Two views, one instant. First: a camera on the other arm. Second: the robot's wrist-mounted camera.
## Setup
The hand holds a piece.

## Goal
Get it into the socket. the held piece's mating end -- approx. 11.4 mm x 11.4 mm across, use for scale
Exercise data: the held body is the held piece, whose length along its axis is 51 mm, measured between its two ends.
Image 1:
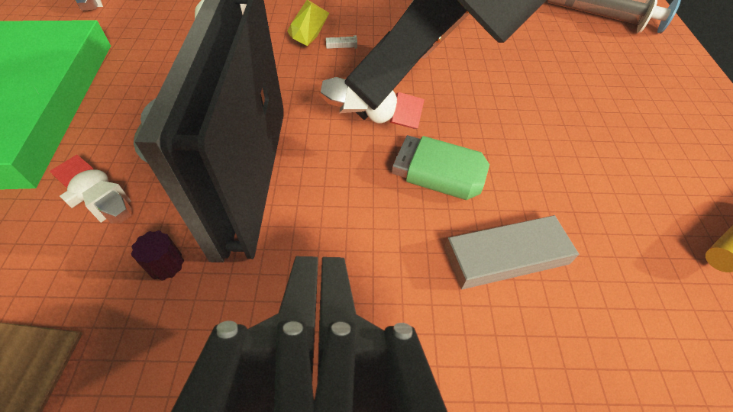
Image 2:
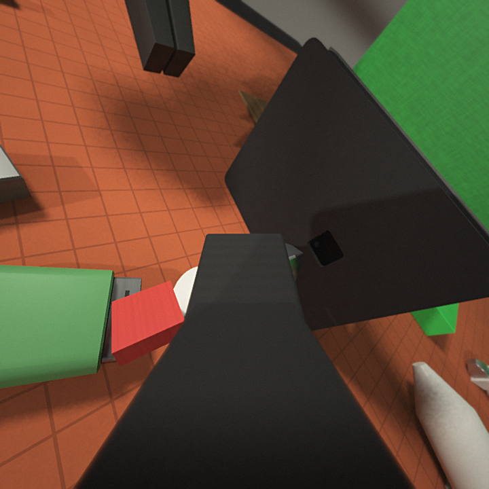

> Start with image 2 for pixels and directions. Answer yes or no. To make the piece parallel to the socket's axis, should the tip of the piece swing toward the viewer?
No
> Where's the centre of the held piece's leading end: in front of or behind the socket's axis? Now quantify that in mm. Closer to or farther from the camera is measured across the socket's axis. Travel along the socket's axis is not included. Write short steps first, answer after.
Image 2: tip at (296,256), socket at (324,249)
Image 1: tip at (320,87), socket at (264,98)
Let g be the gap along the axis, d the offset away from image 2's camera, and s the offset downward in image 2
s ≈ -1.1 mm
In image 2 it looks 8.5 mm out along the axis: 0.52 g + 0.85 d + 0.01 s = 8.5
In image 1 it looks 26.4 mm out along the axis: 0.97 g + 0.13 d + 0.2 s = 26.4
Solving: g = 28.4 mm, d = -7.4 mm
So: In front, 7.4 mm
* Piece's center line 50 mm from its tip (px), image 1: (417,113)
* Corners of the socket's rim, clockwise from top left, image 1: (264,78), (269,99), (264,116), (260,96)
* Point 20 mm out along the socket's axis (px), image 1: (305,99)
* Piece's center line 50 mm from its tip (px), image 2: (123,327)
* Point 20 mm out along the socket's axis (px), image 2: (296,259)
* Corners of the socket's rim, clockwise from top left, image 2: (305,243), (328,228), (345,256), (320,268)
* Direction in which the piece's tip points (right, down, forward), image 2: [0.87, -0.30, 0.39]
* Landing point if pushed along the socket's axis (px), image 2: (338,240)
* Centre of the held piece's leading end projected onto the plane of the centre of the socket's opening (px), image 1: (261,85)
